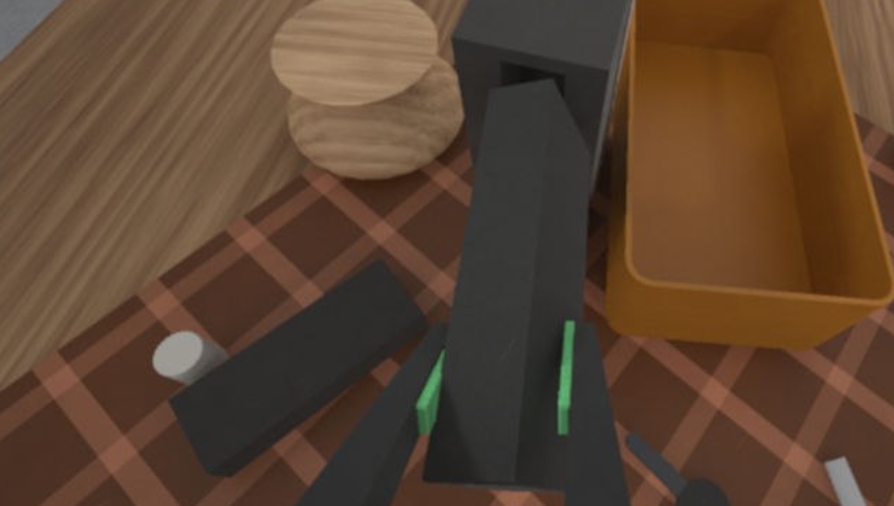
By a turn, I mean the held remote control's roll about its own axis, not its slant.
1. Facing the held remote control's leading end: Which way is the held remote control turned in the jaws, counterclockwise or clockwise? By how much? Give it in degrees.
16° clockwise
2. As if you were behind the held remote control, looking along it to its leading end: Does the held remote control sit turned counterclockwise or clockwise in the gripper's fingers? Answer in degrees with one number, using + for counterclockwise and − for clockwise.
+16
